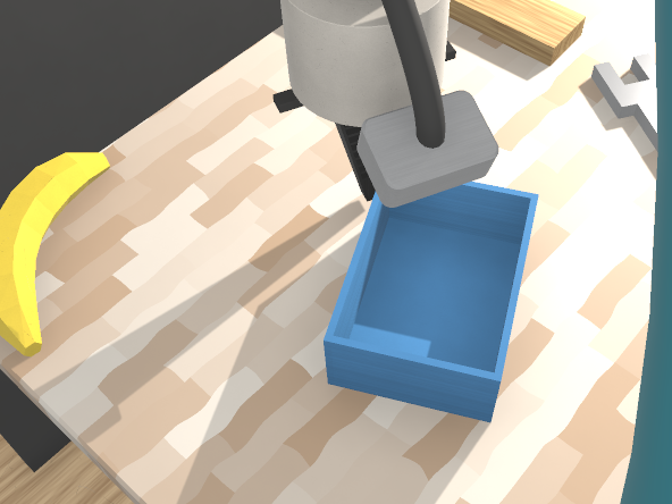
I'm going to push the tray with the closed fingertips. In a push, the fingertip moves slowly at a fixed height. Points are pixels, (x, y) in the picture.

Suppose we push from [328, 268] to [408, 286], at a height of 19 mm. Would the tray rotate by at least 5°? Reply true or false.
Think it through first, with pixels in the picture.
In the picture, it goes mostly right.
The center of mass is at [434, 293].
The push's line passes through the center of mass.
Pushing right, through the center of mass, slides it with almost no turn.
Answer: false
